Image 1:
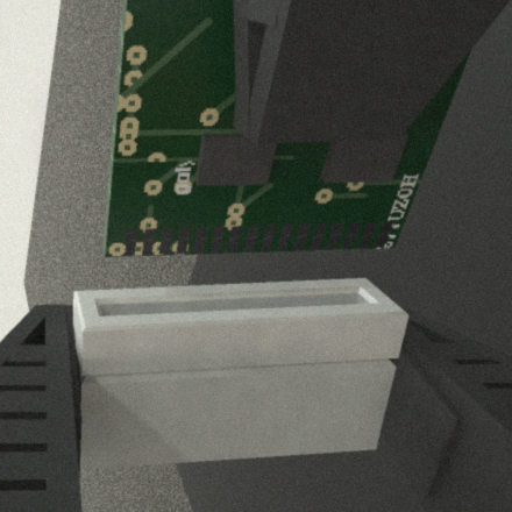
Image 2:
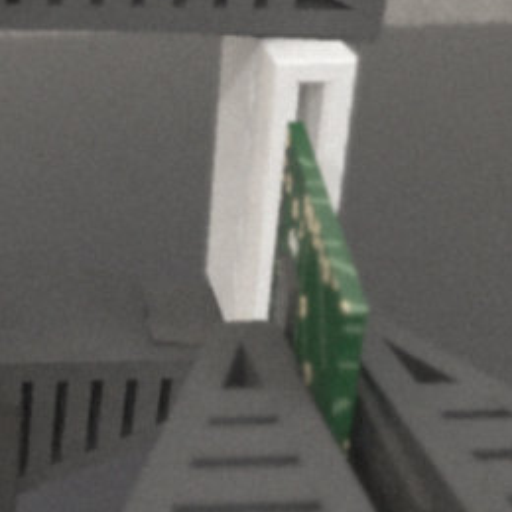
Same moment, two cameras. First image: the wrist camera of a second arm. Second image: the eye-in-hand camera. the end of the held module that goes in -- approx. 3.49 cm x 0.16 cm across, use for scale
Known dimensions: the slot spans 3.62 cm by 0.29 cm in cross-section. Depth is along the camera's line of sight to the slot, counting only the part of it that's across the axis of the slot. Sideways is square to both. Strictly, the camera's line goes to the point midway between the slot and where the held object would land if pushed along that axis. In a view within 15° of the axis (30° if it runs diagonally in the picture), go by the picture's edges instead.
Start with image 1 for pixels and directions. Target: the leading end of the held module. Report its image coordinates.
[249, 249]
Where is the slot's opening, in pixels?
[235, 300]
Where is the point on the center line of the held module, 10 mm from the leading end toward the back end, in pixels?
[267, 175]
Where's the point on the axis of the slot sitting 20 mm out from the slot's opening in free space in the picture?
[253, 158]
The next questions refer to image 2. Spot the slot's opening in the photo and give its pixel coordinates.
[297, 228]
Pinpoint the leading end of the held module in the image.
[279, 268]
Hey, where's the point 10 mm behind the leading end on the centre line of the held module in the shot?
[292, 327]
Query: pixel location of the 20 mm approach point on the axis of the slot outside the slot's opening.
[360, 336]
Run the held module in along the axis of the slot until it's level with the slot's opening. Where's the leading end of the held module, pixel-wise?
[253, 217]
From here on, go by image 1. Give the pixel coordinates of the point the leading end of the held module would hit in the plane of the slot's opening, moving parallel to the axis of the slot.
[239, 325]
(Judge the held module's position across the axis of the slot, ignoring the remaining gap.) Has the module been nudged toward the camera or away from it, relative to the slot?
Toward it
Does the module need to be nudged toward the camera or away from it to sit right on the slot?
Away from it
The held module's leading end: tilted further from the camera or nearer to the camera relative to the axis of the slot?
further
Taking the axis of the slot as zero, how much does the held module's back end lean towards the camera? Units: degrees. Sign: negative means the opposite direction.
8
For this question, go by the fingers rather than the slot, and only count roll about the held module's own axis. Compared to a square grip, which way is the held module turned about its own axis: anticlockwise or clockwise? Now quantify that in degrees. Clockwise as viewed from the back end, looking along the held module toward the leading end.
0 degrees
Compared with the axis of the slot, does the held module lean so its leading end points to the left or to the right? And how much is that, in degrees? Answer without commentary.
5 degrees left
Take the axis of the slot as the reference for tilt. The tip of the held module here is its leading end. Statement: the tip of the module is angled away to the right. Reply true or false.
false
